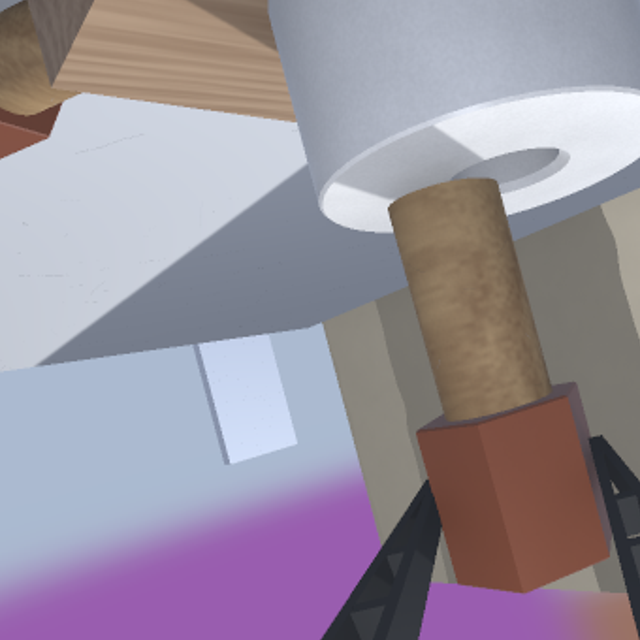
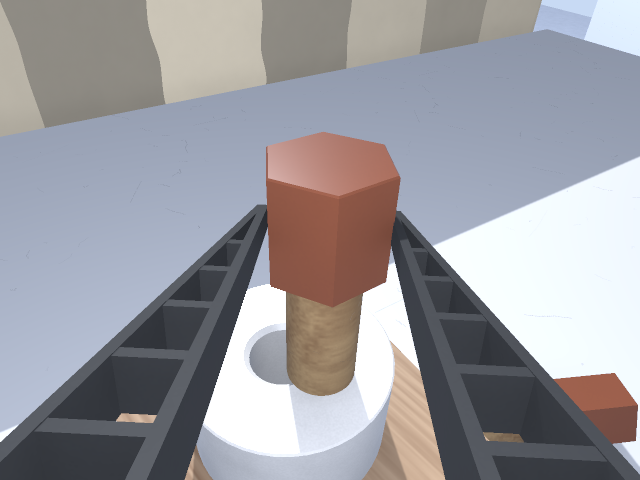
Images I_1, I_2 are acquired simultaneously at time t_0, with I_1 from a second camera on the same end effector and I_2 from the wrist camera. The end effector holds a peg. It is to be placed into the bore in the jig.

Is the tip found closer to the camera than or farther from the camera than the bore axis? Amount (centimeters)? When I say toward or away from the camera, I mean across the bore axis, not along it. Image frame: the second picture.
0.93 cm closer
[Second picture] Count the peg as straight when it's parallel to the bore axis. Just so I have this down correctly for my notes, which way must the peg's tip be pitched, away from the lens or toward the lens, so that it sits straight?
Away
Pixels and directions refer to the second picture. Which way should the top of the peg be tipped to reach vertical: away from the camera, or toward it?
toward
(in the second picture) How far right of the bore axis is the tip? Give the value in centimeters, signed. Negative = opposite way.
1.38
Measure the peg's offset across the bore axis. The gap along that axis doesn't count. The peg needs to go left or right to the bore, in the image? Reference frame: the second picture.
Left
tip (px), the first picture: (443, 197)
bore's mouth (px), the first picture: (507, 175)
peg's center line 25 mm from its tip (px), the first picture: (473, 309)
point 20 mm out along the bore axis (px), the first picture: (529, 260)
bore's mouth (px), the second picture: (283, 352)
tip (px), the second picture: (320, 367)
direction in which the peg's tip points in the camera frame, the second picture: [-0.03, 0.81, 0.58]
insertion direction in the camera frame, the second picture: [-0.03, 0.78, 0.62]
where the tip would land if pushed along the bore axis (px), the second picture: (320, 372)
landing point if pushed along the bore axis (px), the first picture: (439, 182)
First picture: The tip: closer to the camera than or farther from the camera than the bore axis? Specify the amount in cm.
0.72 cm closer
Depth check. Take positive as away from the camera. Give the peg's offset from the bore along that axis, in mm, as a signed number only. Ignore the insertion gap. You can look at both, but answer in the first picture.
-7.2
